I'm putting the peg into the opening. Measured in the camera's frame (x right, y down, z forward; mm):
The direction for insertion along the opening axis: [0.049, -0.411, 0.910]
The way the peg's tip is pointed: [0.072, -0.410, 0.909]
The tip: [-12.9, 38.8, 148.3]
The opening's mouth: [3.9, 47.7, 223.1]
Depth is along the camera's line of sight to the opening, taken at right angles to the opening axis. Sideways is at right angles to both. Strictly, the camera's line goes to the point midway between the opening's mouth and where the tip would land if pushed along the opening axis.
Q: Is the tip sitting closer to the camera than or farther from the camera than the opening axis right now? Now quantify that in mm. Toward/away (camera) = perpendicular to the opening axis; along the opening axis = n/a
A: 37.3 mm closer
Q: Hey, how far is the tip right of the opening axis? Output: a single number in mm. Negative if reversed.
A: -17.6
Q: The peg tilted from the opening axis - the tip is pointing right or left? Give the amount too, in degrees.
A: 1° right
